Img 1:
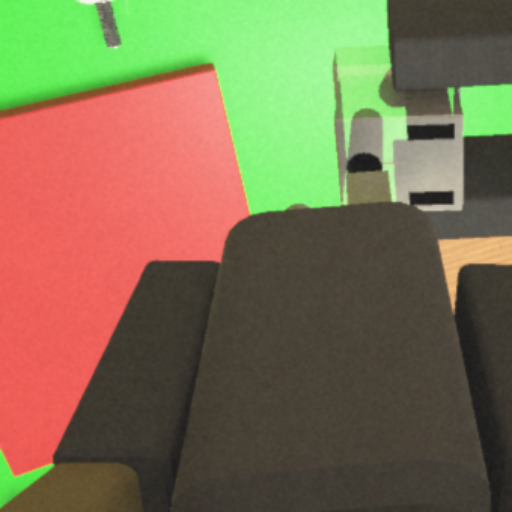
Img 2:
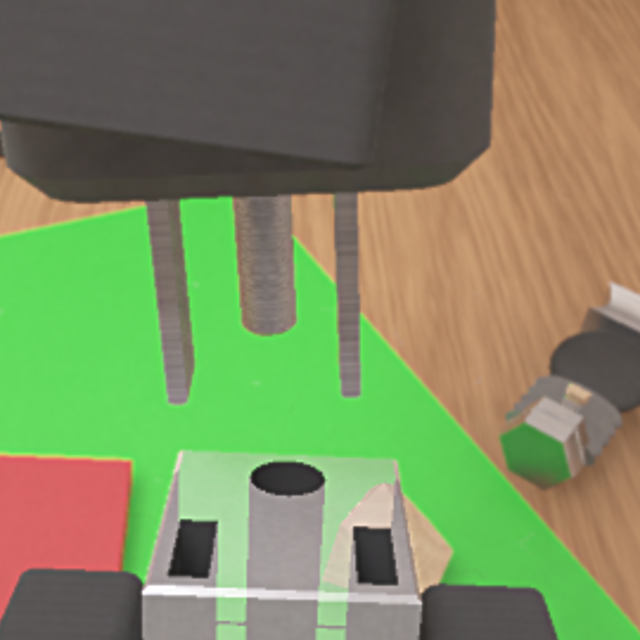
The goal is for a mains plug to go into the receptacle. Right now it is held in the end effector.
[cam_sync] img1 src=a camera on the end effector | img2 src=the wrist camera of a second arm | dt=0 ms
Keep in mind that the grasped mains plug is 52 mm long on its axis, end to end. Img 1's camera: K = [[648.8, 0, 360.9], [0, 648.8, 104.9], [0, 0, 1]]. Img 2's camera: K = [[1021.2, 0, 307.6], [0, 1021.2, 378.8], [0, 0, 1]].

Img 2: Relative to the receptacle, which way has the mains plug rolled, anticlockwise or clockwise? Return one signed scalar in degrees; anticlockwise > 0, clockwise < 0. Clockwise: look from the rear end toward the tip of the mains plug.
1

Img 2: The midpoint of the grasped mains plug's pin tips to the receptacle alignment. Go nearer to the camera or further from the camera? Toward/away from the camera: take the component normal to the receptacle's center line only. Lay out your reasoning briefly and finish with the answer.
Img 2: tip at (267, 356), receptacle at (285, 514)
Img 1: tip at (337, 209), receptacle at (400, 167)
Let g be the gap along the axis, d the offset away from img 2's camera, and s the offset to the right in img 2
s ≈ -1.9 mm
In img 2 it looks 12.5 mm out along the axis: 0.87 g + 0.5 d + 0.01 s = 12.5
In img 1 it looks -10.0 mm across the axis (right is positive): -1.0 d - 0.02 s = -10.0
Solving: g = 8.6 mm, d = 10.0 mm
=> Nearer

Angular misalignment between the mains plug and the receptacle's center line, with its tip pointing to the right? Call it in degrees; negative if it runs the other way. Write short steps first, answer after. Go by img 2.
Tip at (267, 356)
10 mm back along its center line: (260, 237)
If it were straight, that would be at (271, 235)
The difference has a component of 11.1 px to the left
At about 13.07 px/mm, that's 11.1 / 13.07 = 0.8 mm
Its rear end leans asin(0.8 / 10) = 5° that way, so its tip points to the right
=> 5

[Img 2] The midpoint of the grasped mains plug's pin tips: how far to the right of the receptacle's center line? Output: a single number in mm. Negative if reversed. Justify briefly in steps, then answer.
Tip at (267, 356), receptacle at (285, 514)
Gap along the axis ≈ 8.7 mm
Pushed straight in, it lands at (264, 453)
Its miss has a component of 23.6 px to the left
Scale that way ≈ 12.62 px/mm
Offset = 23.6 / 12.62 = 1.9 mm
=> -1.9

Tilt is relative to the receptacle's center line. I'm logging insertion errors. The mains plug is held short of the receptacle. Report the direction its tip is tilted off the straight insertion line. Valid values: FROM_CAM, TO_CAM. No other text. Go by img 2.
FROM_CAM

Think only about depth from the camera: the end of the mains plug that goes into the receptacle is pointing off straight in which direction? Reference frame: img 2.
Away from the camera
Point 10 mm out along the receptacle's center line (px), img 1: (401, 201)
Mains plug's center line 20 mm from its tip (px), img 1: (338, 310)
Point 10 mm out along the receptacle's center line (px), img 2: (291, 391)
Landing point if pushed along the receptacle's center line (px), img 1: (340, 179)

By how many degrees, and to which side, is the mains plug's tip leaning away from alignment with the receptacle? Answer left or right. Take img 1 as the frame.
4 degrees, left

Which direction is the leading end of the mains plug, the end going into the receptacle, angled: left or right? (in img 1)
left

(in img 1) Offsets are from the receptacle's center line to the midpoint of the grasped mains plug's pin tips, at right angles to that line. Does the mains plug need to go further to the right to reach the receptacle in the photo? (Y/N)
Y
